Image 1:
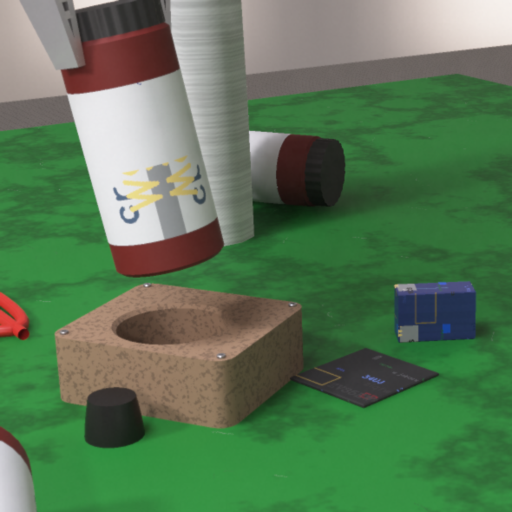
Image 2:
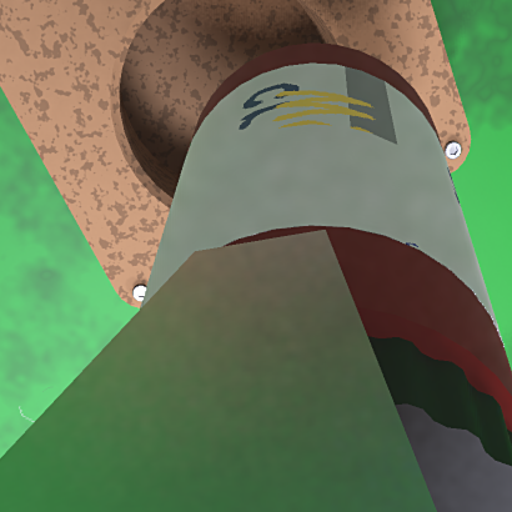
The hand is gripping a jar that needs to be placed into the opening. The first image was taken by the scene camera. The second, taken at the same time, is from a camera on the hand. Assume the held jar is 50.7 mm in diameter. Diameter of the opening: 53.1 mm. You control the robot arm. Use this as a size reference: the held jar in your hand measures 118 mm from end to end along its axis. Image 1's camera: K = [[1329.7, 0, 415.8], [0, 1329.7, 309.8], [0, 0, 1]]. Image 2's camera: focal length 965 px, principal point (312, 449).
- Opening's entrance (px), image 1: (171, 323)
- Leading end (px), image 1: (171, 260)
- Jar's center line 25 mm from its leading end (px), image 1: (157, 208)
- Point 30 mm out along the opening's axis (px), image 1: (168, 263)
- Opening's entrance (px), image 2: (237, 106)
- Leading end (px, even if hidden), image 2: (315, 172)
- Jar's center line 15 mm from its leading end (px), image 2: (315, 201)
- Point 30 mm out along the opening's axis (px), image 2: (252, 135)
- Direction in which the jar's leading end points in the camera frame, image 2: [0.00, -0.60, 0.80]
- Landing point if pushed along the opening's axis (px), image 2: (289, 133)
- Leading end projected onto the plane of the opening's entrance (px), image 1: (176, 332)
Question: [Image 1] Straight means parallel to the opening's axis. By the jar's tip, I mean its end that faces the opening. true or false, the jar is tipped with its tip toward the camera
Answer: true
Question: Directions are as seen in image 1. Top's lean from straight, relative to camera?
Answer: 4° away from the camera.
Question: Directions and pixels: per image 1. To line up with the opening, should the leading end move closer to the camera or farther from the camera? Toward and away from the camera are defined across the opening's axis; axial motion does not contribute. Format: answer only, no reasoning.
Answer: Farther
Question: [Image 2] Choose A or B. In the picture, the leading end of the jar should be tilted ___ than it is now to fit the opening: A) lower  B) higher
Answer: A
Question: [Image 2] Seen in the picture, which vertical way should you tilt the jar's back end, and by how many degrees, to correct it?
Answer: Up, 6°
